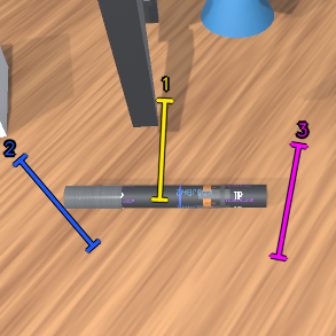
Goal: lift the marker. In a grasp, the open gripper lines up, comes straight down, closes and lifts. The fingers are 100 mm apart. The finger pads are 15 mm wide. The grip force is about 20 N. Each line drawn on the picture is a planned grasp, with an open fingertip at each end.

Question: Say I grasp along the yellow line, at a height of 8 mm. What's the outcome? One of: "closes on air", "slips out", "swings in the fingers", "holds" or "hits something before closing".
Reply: hits something before closing
